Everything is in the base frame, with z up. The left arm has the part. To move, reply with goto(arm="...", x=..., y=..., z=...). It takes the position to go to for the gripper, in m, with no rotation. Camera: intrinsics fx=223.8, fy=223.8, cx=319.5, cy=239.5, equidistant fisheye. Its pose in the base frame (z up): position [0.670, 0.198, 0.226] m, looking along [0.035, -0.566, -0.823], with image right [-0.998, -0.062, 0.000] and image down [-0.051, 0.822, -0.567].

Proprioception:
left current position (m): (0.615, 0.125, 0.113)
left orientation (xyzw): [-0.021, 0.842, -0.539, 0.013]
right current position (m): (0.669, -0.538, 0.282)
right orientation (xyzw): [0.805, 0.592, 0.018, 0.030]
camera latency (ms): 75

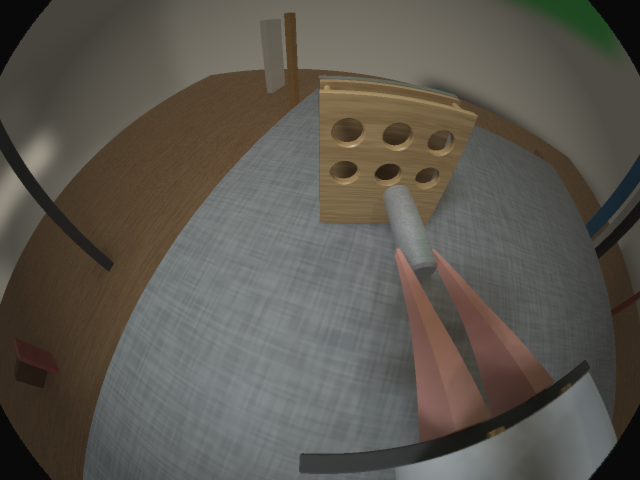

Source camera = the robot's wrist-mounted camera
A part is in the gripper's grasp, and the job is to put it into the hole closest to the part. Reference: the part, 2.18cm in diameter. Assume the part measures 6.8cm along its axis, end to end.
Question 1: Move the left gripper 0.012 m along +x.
goto(arm="left", x=0.627, y=0.125, z=0.113)
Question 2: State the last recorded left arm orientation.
[-0.021, 0.842, -0.539, 0.013]
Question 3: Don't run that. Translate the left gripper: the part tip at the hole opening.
goto(arm="left", x=0.618, y=0.104, z=0.114)
